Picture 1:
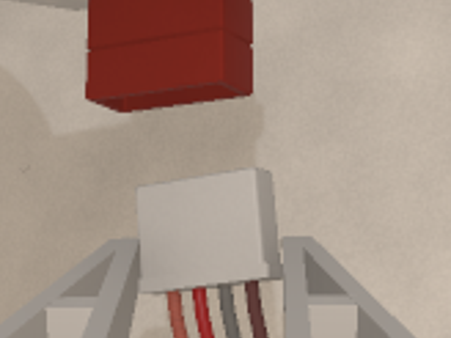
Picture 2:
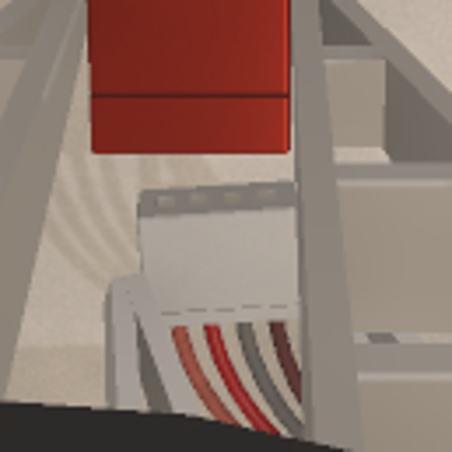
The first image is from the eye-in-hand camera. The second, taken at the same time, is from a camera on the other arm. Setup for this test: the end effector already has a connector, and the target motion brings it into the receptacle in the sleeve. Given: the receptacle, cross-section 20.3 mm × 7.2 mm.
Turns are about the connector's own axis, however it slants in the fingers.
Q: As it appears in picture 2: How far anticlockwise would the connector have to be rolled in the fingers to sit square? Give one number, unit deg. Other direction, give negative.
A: 24

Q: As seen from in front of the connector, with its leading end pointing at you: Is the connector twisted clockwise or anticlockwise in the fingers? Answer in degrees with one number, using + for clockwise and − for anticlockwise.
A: 24

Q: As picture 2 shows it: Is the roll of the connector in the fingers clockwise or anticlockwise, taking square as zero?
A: clockwise

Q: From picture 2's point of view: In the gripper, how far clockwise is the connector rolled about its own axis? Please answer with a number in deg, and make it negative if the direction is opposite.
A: 24

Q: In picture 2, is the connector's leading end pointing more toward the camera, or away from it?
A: toward
